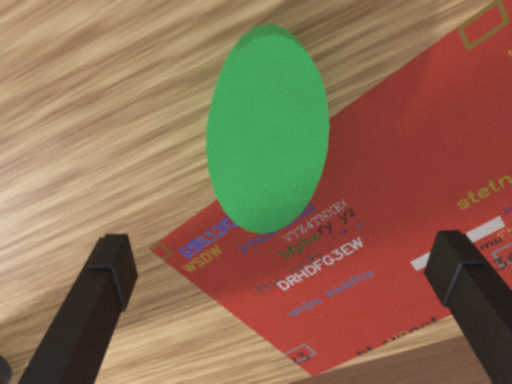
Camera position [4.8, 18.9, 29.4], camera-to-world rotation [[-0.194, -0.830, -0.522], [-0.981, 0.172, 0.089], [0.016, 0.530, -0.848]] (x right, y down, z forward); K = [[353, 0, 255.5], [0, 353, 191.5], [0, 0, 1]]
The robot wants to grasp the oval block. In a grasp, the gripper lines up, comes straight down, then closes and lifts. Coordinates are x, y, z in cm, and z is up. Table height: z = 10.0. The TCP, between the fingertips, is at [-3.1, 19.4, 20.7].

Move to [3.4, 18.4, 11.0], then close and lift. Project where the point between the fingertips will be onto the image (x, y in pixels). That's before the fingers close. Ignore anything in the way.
[265, 3]

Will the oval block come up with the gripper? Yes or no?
No

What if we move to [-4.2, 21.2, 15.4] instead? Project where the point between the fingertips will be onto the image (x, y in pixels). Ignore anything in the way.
[240, 201]

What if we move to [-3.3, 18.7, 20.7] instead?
[303, 256]

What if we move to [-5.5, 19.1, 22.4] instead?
[306, 344]
